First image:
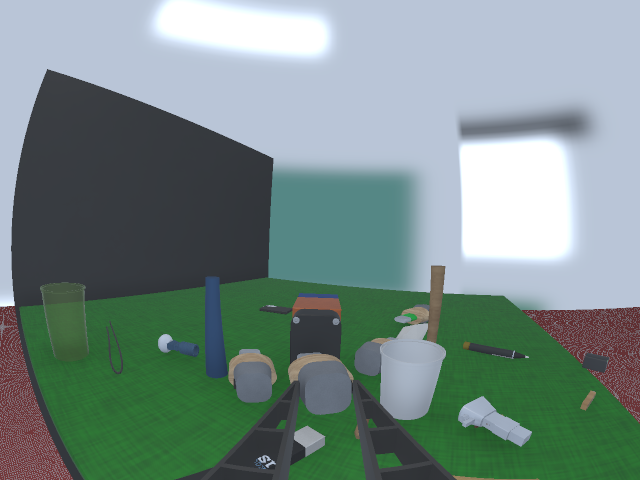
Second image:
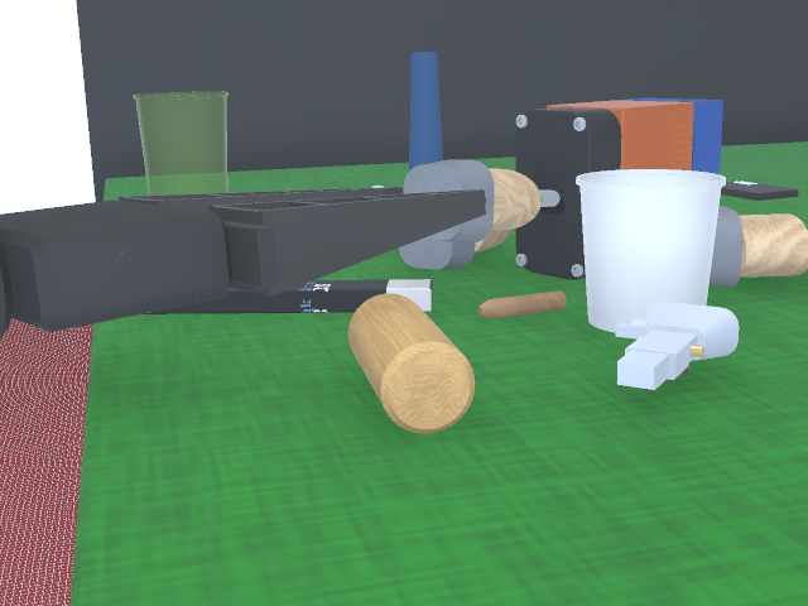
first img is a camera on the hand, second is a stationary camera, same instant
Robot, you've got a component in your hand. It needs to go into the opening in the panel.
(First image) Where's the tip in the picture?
(309, 356)
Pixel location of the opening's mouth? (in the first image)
(310, 358)
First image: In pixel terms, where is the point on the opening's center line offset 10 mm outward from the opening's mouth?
(309, 362)
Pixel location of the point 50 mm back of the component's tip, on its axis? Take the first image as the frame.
(319, 376)
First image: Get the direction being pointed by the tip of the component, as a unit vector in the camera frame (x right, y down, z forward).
[-0.19, 0.10, 0.98]
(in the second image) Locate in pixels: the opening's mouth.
(543, 204)
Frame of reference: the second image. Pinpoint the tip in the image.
(538, 197)
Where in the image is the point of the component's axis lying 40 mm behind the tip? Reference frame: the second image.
(490, 199)
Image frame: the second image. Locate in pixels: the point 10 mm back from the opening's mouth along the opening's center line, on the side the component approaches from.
(528, 206)
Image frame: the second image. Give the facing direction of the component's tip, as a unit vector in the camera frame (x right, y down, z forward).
[0.62, -0.10, 0.78]
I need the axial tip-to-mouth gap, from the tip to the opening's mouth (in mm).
2.5 mm
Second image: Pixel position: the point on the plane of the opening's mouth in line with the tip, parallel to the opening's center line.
(542, 197)
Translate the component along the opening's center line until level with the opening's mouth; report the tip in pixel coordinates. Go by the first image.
(309, 355)
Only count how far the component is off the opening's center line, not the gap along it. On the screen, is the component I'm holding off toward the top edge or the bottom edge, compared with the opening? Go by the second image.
top
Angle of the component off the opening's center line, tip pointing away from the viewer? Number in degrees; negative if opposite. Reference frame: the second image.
12
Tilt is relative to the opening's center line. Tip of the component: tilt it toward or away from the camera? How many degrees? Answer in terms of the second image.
Toward, 12°
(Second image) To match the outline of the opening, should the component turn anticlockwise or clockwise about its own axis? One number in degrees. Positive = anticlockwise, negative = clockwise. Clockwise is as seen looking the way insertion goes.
-3
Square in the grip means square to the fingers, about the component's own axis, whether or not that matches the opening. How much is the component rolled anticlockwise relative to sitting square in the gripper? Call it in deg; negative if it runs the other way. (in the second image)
1
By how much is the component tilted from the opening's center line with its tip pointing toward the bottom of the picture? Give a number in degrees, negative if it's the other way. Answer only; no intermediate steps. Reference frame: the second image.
3
